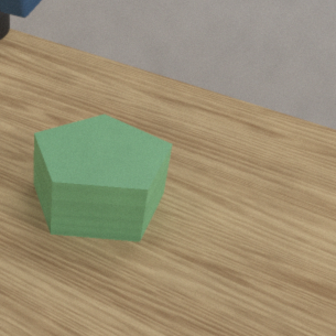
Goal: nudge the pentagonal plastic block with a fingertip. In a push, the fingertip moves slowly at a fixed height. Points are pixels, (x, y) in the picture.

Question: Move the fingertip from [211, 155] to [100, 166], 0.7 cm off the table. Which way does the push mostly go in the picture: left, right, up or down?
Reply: left

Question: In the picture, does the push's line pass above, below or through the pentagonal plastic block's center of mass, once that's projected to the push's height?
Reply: Above it

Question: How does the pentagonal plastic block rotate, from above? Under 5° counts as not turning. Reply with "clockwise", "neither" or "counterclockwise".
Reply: counterclockwise
